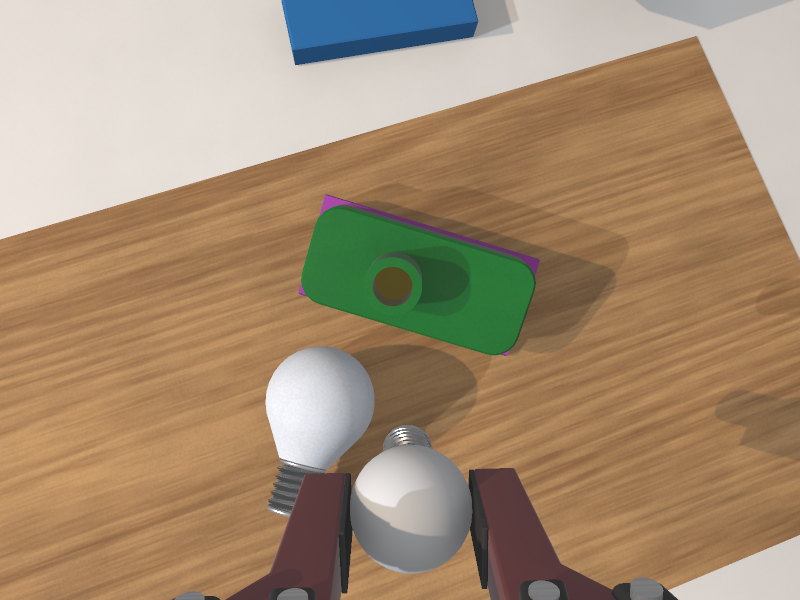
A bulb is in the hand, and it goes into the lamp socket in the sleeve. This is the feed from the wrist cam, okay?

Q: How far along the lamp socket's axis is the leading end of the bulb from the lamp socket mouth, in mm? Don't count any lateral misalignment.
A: Hard to tell when looking along the axis: probably 51 to 75 mm. A side view would help.
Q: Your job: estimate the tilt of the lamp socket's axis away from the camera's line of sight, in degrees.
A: 10°
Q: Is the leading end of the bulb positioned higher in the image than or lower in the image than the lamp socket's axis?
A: lower
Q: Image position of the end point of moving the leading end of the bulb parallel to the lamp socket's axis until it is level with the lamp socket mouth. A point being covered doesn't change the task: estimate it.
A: x=411, y=365
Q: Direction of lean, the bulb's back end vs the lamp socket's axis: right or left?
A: right
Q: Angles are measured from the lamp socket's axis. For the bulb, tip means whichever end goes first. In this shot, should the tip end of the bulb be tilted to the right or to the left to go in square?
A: It should be tilted to the right.
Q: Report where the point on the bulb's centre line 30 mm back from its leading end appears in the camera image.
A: x=411, y=516
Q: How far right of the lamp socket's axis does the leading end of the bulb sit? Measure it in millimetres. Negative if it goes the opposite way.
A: +6.5
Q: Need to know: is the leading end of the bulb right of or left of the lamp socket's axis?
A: right
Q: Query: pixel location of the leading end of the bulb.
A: x=407, y=446
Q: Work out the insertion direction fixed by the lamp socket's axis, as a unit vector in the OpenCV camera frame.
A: [0.03, -0.19, 0.98]
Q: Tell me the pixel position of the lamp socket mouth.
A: x=392, y=286
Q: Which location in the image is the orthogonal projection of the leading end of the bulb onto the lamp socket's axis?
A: x=379, y=336
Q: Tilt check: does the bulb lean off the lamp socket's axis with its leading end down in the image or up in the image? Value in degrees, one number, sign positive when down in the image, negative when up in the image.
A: -4
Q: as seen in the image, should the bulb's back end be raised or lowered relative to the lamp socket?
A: it should be raised.
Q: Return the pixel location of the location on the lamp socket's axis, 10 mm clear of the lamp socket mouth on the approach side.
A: x=391, y=292
